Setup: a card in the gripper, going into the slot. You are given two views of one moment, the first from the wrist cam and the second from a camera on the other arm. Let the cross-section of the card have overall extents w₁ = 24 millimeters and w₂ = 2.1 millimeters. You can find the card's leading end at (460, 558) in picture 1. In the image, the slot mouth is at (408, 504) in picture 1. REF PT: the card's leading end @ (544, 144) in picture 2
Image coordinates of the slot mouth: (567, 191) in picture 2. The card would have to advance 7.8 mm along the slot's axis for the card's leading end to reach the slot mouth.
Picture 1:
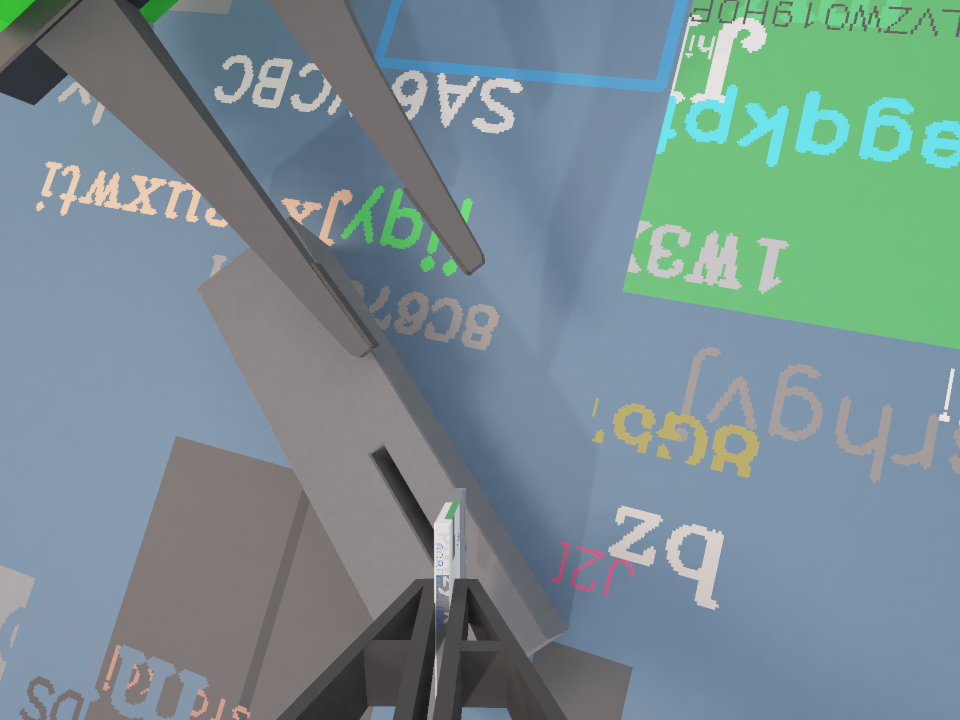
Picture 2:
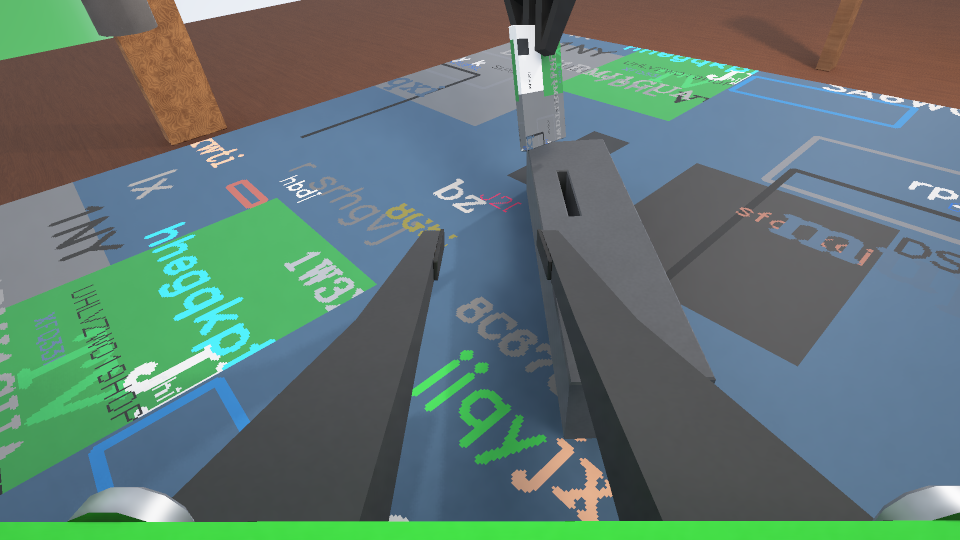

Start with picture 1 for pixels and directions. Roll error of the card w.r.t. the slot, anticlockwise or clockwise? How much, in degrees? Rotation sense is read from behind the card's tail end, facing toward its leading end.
34.6° clockwise
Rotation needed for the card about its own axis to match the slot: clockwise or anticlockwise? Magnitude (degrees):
34.6° anticlockwise
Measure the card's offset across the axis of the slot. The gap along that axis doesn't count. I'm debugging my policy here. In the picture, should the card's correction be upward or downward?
Upward
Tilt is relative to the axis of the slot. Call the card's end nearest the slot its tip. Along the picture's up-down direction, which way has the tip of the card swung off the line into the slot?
Upward
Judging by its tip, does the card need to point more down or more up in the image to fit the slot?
down
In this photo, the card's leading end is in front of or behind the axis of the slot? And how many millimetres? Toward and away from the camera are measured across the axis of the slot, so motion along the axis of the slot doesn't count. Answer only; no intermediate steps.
13.3 mm in front
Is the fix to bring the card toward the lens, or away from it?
Away from the lens, 13.3 mm.
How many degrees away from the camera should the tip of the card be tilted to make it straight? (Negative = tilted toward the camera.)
-14.7°
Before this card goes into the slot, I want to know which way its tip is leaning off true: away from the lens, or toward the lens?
Away from the lens
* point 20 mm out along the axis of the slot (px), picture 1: (364, 497)
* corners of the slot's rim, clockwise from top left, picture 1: (370, 453), (383, 444), (450, 558), (436, 568)
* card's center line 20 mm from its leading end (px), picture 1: (450, 591)
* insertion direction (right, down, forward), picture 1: [0.28, 0.22, 0.93]
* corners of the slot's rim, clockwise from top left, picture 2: (556, 170), (567, 170), (580, 215), (568, 215)
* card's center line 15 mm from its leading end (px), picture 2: (540, 91)
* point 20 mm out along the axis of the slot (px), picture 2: (572, 123)
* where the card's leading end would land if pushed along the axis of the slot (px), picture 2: (543, 167)
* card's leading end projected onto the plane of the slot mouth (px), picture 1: (473, 558)
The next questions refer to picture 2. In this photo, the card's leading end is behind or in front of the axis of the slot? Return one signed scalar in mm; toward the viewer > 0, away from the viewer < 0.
-14.0
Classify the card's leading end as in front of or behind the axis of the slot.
behind
